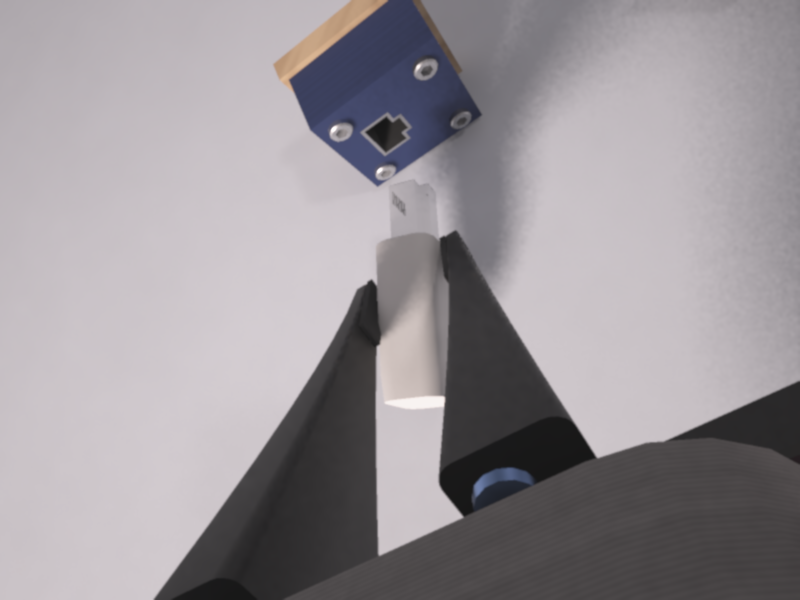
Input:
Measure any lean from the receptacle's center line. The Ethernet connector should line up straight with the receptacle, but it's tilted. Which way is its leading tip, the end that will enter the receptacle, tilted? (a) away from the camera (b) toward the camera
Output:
b
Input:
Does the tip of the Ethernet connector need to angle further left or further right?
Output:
Further left
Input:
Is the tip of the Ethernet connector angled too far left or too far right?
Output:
Too far right
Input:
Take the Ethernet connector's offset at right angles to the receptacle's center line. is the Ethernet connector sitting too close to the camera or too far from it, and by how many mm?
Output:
too close to the camera, 4 mm
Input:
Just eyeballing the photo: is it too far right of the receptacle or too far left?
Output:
It's too far left.
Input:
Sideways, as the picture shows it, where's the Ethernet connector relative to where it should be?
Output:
Too far left
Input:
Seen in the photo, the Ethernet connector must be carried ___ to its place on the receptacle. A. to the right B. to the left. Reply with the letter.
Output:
A
